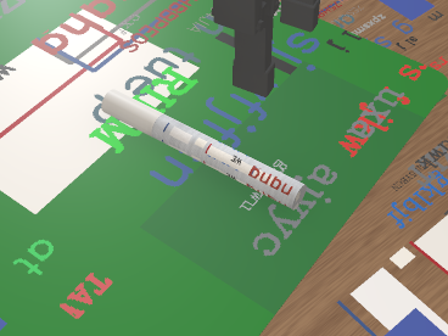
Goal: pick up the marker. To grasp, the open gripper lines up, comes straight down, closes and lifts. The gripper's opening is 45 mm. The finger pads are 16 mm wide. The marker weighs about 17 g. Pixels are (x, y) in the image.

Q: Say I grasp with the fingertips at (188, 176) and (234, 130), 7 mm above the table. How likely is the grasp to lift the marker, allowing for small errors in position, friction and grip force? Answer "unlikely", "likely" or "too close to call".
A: likely
